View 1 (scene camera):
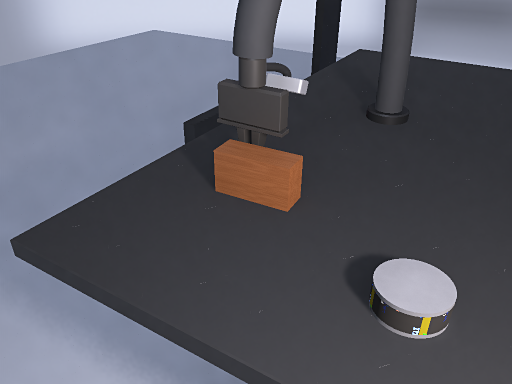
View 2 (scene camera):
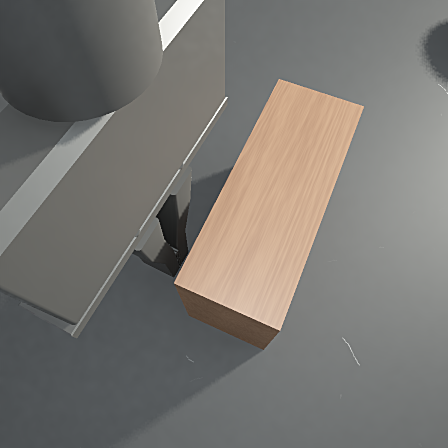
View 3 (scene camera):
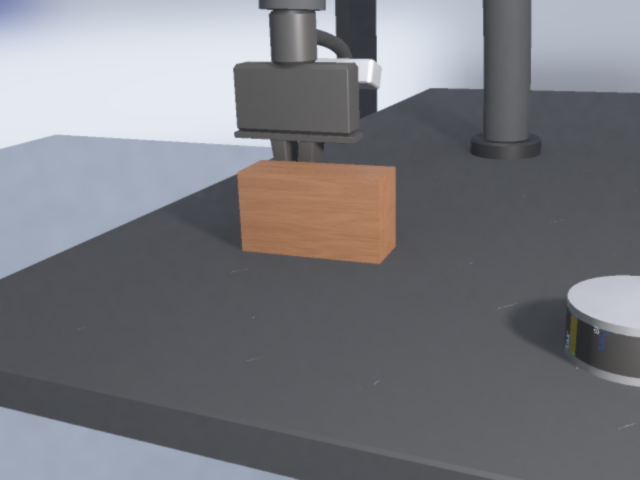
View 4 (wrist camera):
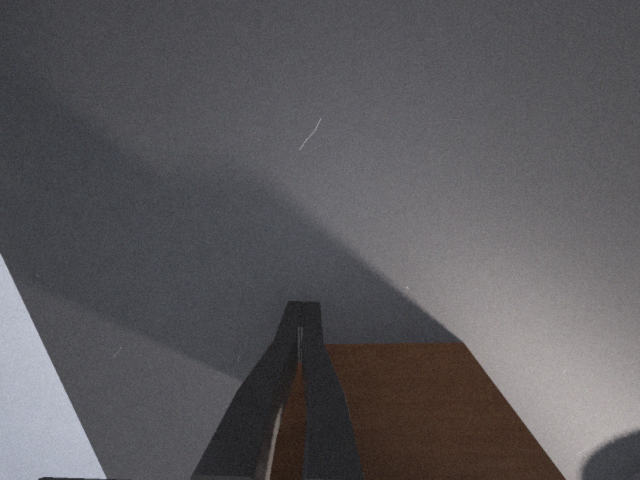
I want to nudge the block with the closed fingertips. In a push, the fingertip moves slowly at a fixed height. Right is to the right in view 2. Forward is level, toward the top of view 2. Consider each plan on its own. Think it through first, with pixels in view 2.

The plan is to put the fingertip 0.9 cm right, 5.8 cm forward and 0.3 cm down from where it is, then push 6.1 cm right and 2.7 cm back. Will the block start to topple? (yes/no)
Center of mass: [271, 217]
Path: [185, 177] to [276, 213]
The push is 0.4 cm up, and the edge of the base is 2.6 cm past the center of mass.
Tipping takes table friction over about 6.5, and most tables have less.
Answer: no

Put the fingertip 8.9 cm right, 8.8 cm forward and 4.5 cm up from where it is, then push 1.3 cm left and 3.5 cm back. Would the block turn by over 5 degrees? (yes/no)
Center of mass: [271, 217]
Path: [313, 92] to [297, 141]
Looking along the push, its line passes 0.1 cm left of the center of mass.
That leaves almost no lever to turn it.
Answer: no

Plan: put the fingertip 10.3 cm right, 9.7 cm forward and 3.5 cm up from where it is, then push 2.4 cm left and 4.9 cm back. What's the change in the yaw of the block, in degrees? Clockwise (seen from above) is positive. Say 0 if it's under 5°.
Center of mass: [271, 217]
Path: [330, 93] to [299, 158]
Looking along the push, its line passes 0.1 cm left of the center of mass.
That leaves almost no lever to turn it.
Answer: 0

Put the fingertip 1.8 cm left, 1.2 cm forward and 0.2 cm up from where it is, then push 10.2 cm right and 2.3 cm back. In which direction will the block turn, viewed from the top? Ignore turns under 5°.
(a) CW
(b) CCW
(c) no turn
Center of mass: [271, 217]
Path: [137, 237] to [305, 272]
Looking along the push, its line passes 1.8 cm right of the center of mass.
Pushing on the right turns it counterclockwise.
Answer: b

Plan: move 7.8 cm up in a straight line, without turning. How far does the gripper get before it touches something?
Path of the gripper's tip: [166, 256] to [139, 194]
Height above the table: 0.7 cm to 8.6 cm
Nothing is in the way.
Answer: All the way
